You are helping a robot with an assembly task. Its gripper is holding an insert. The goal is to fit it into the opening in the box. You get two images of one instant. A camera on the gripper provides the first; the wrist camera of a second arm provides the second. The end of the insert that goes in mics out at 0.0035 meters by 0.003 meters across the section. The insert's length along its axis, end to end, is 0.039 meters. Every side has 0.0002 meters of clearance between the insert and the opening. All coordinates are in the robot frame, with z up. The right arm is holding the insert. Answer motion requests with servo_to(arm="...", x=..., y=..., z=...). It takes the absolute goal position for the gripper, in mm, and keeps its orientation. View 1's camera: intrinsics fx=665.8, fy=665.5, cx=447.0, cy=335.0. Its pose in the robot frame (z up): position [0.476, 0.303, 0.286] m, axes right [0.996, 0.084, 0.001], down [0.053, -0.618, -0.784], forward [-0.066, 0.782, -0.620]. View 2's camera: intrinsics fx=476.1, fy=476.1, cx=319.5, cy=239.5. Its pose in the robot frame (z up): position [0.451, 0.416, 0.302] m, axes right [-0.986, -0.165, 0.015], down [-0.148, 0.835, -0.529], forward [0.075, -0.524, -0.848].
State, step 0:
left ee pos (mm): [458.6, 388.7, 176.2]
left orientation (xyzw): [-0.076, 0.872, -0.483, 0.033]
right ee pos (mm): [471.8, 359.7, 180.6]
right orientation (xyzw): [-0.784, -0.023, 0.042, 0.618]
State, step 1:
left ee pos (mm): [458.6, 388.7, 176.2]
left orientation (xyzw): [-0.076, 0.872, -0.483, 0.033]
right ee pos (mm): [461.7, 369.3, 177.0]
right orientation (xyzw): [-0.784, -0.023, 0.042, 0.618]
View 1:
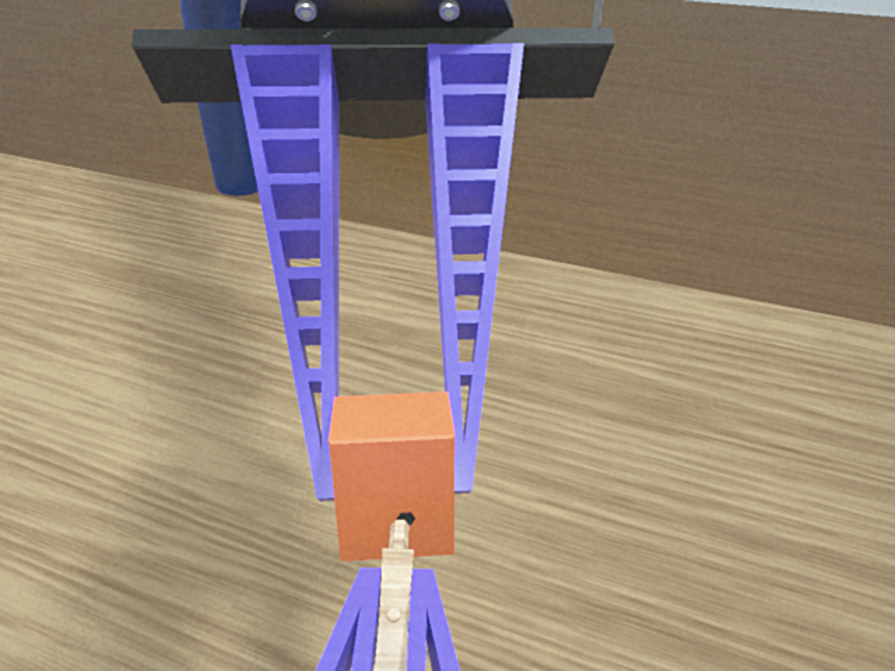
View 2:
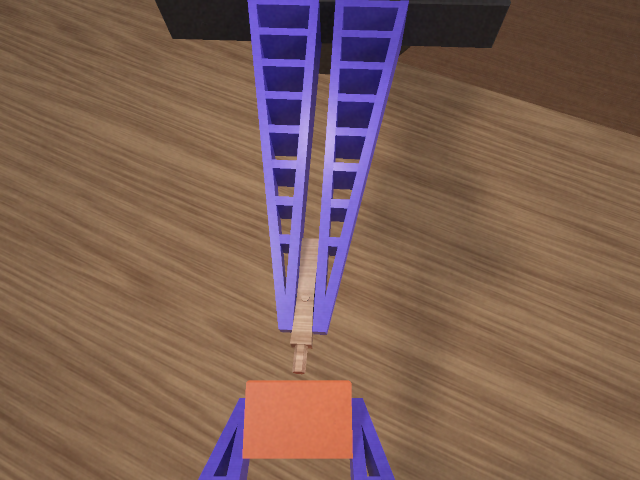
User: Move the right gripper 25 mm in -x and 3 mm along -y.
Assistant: servo_to(arm="right", x=436.7, y=366.3, z=177.0)

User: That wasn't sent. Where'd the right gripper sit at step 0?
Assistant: [471.8, 359.7, 180.6]
